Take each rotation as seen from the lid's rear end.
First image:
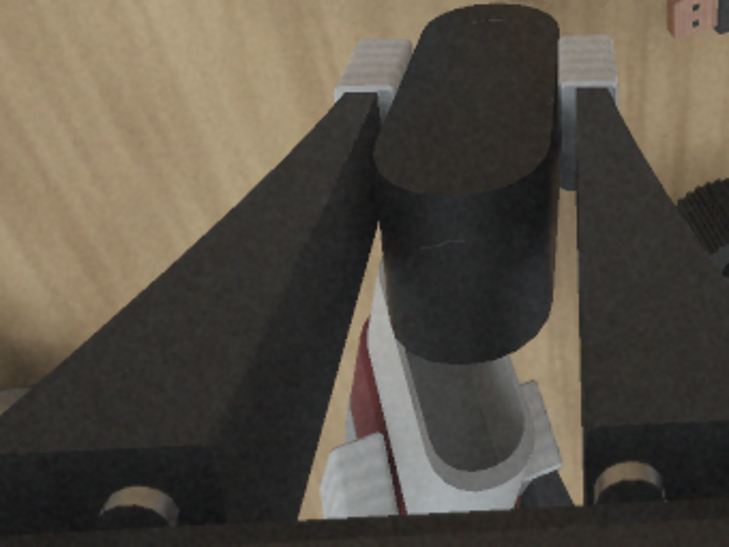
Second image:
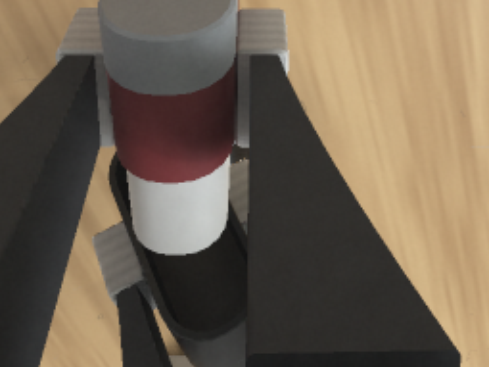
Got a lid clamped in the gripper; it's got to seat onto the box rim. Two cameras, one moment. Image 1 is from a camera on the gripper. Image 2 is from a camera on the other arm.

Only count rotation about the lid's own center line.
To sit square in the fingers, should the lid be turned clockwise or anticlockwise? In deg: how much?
2 deg anticlockwise
